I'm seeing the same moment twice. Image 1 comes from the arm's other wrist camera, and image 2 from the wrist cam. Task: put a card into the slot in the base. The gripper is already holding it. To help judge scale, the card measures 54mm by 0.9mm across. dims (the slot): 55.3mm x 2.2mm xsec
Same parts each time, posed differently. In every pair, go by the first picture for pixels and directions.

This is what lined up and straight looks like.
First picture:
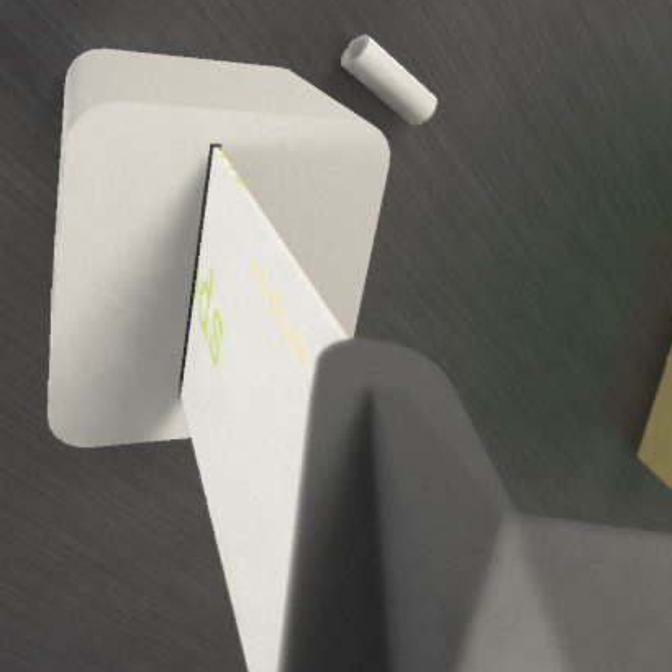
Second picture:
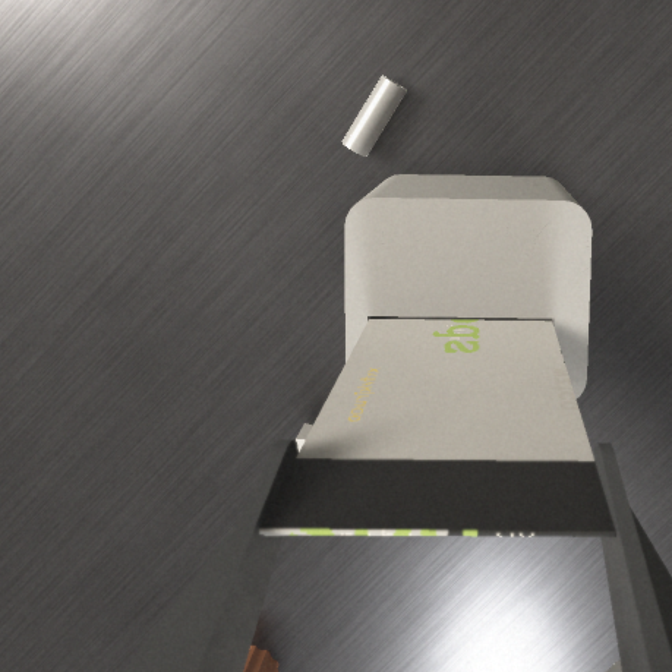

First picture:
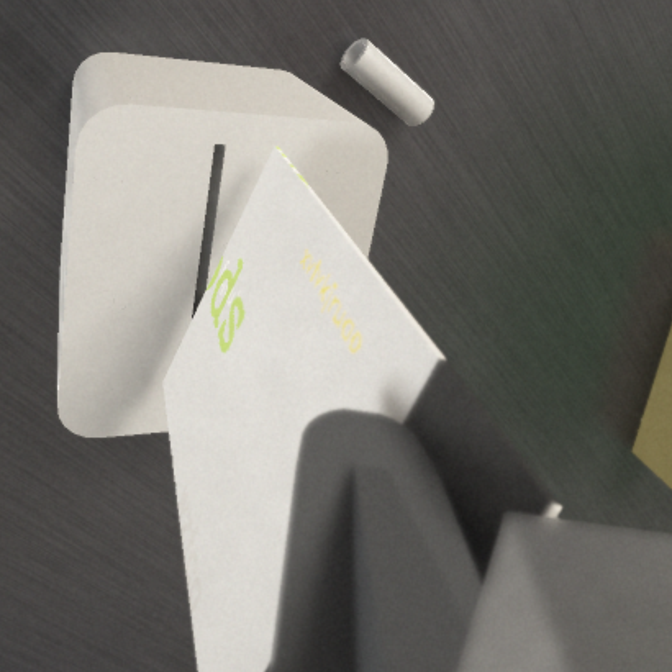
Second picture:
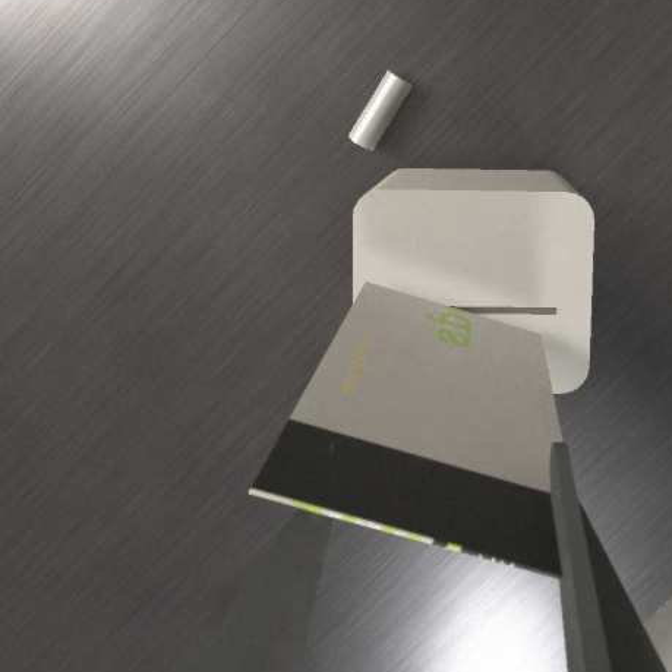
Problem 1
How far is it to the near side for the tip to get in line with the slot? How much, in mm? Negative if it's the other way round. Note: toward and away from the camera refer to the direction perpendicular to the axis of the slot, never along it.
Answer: -2.4

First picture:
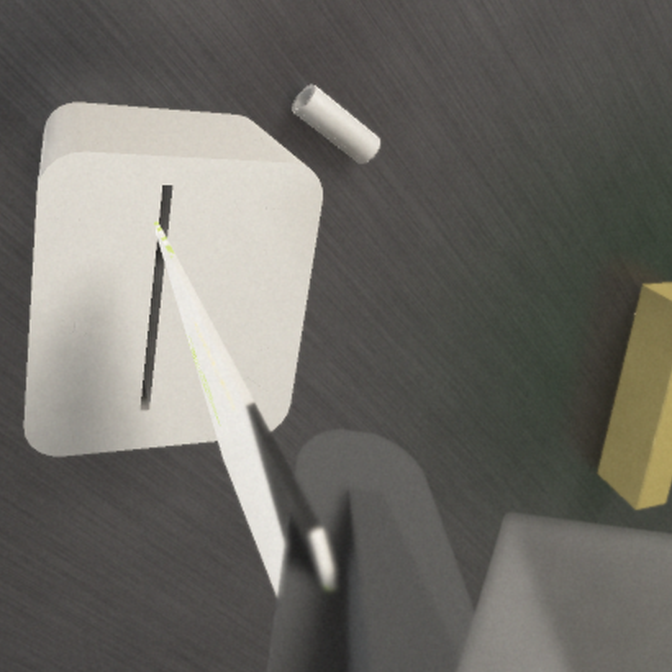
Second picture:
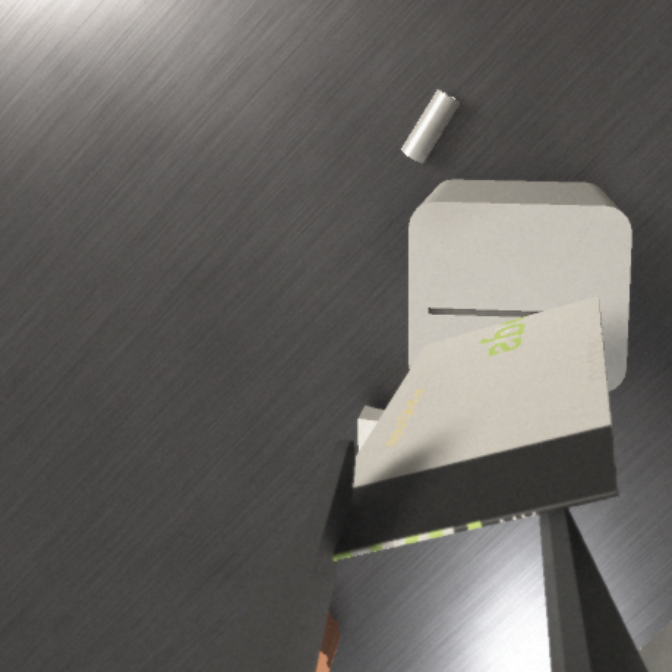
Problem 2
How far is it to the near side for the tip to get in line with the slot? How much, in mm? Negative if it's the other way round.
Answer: +1.3

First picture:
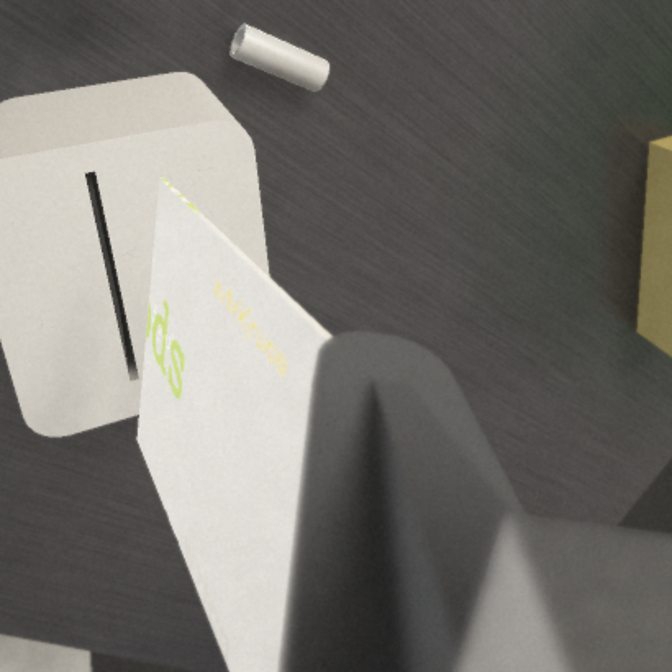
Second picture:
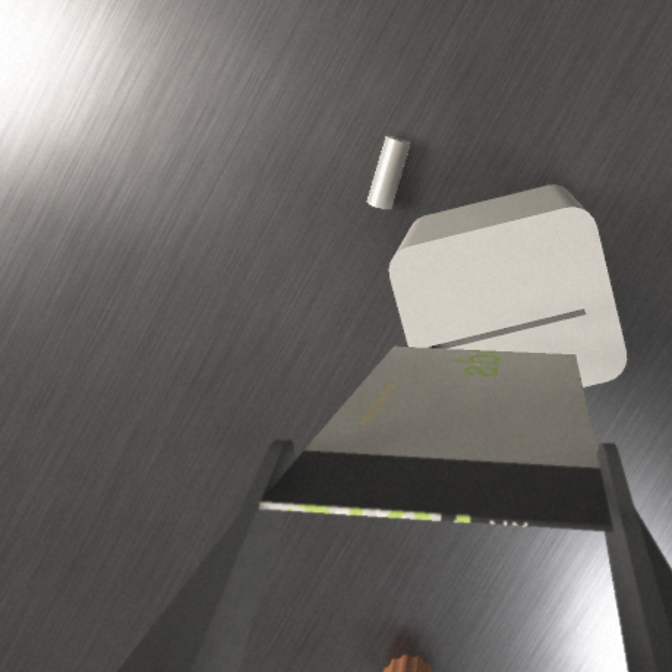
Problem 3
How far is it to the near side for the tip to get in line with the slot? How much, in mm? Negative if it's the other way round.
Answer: -6.8
